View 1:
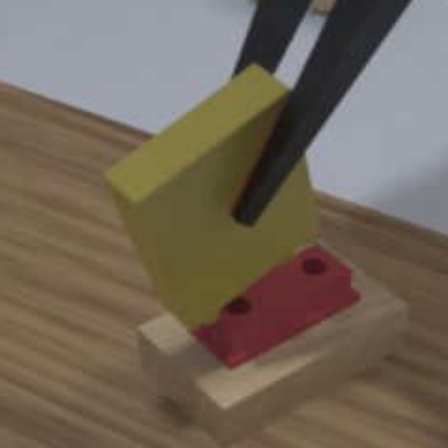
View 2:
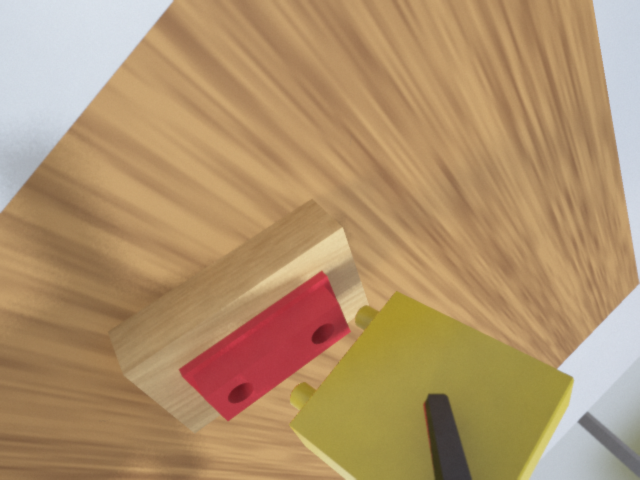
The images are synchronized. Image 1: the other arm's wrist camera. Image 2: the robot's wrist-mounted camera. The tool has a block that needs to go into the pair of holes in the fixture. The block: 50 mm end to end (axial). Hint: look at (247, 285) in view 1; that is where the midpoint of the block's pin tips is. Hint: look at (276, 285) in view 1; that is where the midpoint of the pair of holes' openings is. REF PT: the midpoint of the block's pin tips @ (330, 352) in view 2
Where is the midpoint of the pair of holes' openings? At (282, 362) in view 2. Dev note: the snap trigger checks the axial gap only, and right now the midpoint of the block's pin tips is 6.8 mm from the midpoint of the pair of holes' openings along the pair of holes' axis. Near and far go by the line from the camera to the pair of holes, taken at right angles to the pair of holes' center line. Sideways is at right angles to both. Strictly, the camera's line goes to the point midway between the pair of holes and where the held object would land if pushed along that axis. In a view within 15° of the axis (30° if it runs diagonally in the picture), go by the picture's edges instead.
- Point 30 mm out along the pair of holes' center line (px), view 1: (280, 184)
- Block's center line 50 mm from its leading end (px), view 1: (196, 130)
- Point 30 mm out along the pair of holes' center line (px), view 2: (348, 459)
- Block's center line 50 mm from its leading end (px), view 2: (525, 476)
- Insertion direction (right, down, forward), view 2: [-0.52, -0.54, 0.66]
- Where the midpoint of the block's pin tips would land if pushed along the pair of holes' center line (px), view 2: (316, 334)
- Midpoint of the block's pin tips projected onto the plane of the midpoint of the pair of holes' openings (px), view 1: (246, 306)

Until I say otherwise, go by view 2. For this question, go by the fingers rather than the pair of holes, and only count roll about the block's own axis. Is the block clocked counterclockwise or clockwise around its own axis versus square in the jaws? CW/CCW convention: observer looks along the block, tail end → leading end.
Counterclockwise

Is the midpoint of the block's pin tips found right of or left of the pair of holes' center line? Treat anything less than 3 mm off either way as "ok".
Right

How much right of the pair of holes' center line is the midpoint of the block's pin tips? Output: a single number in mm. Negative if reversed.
+11

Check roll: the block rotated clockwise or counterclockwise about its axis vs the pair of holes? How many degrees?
Clockwise, 0.7°

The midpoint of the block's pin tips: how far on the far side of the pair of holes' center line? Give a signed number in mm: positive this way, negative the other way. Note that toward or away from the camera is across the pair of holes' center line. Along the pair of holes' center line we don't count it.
-1

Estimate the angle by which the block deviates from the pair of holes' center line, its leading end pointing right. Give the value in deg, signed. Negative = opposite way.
-16.9

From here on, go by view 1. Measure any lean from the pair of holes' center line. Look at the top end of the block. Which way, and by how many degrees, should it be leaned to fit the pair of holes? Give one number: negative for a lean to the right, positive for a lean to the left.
-12.1°

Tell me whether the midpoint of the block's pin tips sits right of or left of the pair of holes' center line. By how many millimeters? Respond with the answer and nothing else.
Left, 7 mm
